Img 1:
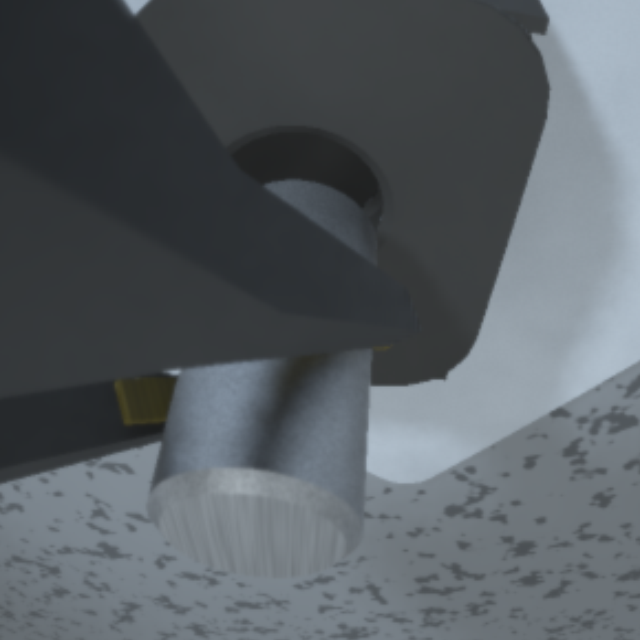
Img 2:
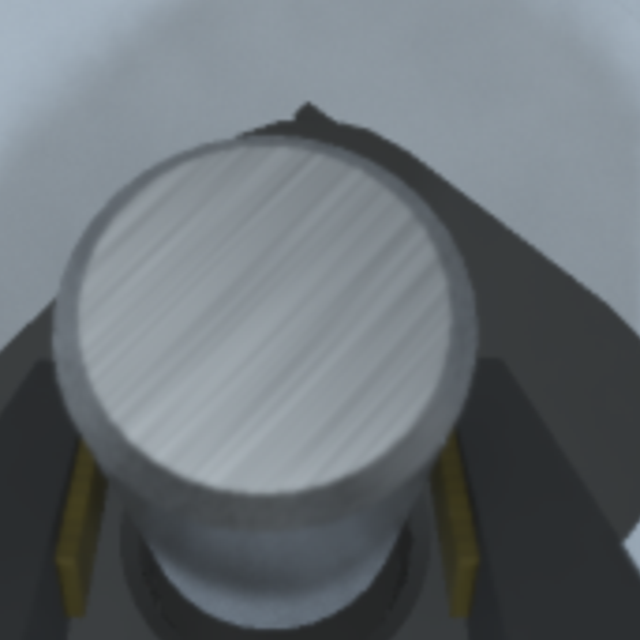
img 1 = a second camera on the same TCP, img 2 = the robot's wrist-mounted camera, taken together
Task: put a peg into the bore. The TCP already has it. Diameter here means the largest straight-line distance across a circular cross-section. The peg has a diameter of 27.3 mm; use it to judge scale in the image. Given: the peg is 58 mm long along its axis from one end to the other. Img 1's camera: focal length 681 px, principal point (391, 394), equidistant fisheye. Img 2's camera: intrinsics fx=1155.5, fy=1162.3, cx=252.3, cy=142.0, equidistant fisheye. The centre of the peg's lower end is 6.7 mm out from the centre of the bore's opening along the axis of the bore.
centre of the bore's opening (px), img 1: (296, 209)
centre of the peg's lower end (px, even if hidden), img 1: (300, 237)
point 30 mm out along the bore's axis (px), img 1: (273, 327)
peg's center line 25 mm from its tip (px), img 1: (281, 341)
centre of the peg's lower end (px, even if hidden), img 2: (271, 507)
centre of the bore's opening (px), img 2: (275, 535)
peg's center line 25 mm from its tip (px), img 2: (269, 448)
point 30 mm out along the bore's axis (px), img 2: (273, 473)
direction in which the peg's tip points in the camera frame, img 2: [0.02, 0.50, 0.86]
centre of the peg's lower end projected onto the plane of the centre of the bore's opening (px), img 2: (272, 519)
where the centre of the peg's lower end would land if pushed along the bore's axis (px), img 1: (304, 215)

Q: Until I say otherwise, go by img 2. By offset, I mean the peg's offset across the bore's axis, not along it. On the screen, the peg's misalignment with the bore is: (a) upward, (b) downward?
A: (a) upward

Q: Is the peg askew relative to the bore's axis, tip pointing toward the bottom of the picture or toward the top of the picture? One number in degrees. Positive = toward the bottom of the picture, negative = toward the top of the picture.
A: 0.1
